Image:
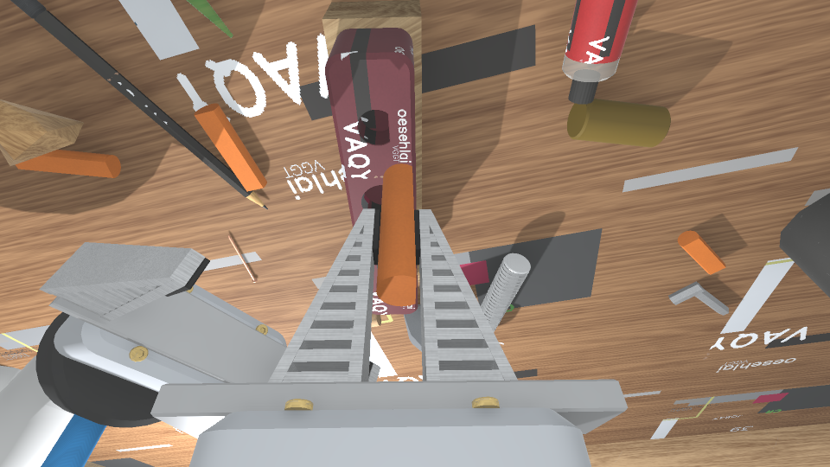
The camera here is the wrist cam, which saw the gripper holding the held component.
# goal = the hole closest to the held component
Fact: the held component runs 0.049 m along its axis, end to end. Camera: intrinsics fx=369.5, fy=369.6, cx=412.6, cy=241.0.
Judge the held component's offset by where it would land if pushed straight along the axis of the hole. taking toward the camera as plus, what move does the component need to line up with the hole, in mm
+5.3 mm

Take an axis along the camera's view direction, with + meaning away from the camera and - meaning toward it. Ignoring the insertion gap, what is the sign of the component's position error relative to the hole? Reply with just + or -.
+

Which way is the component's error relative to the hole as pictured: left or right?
Right

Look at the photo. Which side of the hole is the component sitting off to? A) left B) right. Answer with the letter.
B
